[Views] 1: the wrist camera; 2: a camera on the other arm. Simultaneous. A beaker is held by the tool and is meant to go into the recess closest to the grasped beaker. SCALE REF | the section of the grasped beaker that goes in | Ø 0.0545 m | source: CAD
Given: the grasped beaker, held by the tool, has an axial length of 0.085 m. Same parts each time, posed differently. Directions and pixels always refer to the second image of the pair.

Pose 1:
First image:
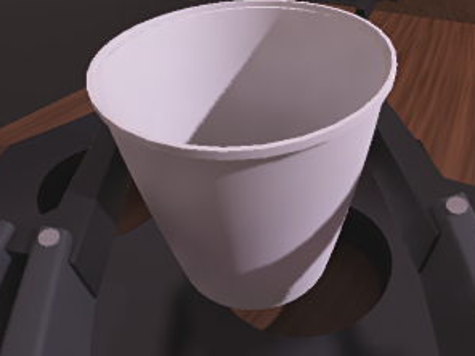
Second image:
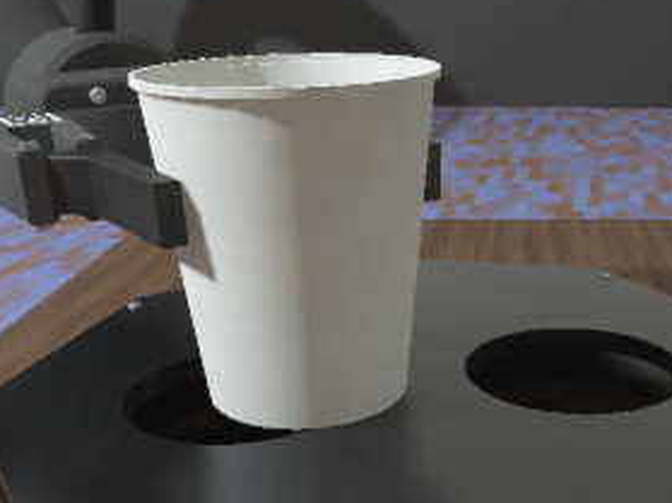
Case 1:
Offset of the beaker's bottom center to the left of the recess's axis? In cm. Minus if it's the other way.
-1.89
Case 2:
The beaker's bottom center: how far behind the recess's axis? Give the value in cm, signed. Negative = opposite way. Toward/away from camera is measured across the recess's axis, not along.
0.01
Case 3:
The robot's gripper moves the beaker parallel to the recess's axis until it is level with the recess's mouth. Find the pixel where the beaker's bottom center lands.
(309,386)

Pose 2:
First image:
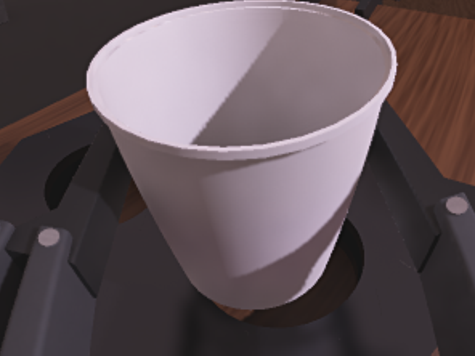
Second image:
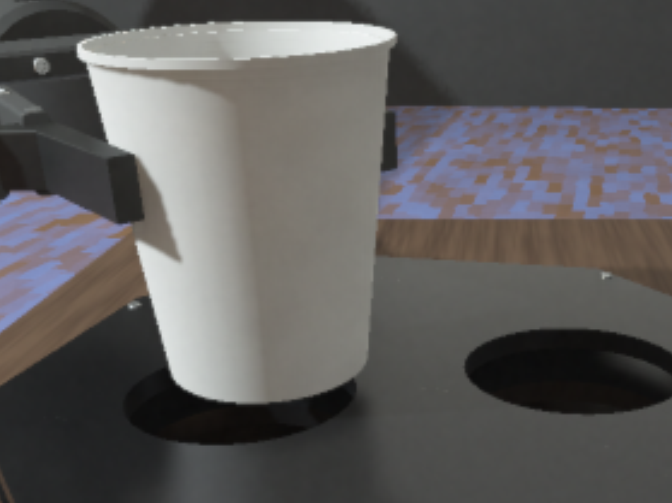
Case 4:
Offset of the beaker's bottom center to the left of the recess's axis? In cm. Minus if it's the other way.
-0.88
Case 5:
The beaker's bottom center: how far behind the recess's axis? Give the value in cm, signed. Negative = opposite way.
0.41
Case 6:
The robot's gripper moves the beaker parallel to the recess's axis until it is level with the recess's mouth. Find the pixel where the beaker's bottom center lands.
(272,383)

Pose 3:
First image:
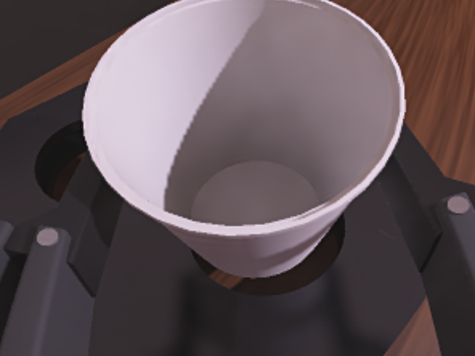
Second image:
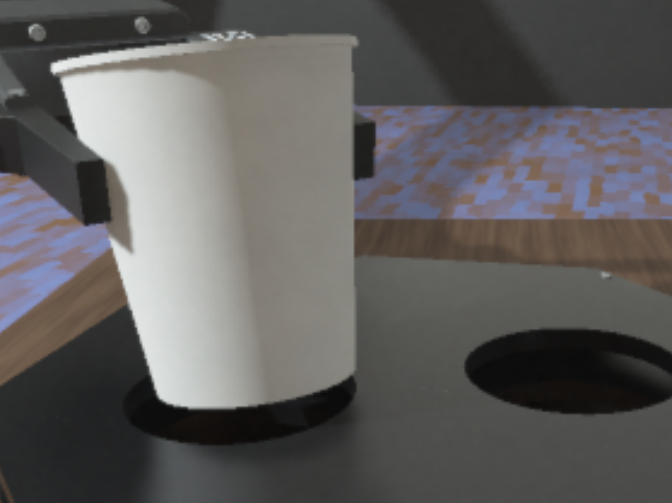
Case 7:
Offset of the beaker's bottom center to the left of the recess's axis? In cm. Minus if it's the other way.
-0.48
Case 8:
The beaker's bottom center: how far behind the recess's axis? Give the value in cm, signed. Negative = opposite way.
-0.11
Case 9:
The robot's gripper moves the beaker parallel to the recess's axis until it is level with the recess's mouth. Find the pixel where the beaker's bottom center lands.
(259,391)

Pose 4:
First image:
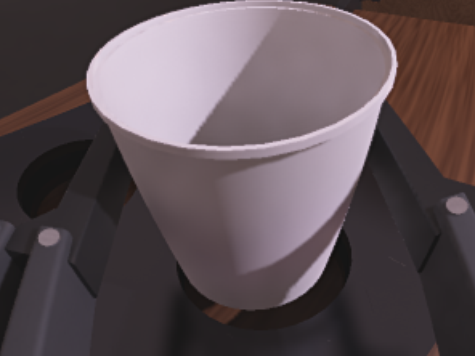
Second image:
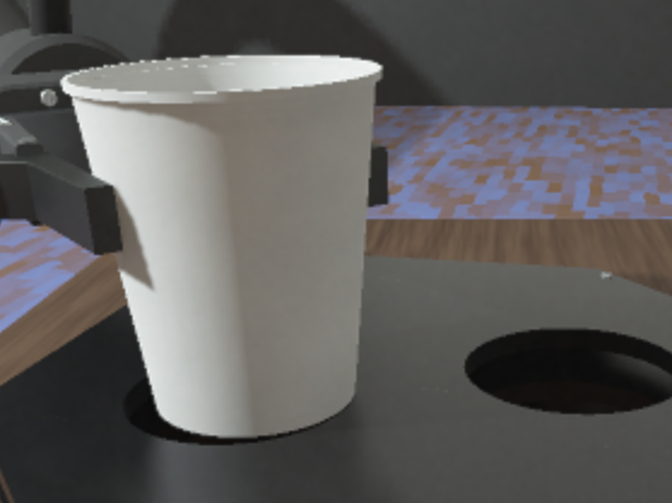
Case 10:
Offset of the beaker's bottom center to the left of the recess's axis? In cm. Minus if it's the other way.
-0.43
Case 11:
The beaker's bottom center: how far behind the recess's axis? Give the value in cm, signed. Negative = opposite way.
-0.17
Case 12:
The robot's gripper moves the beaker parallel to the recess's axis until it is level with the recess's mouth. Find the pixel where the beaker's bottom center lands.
(257,393)
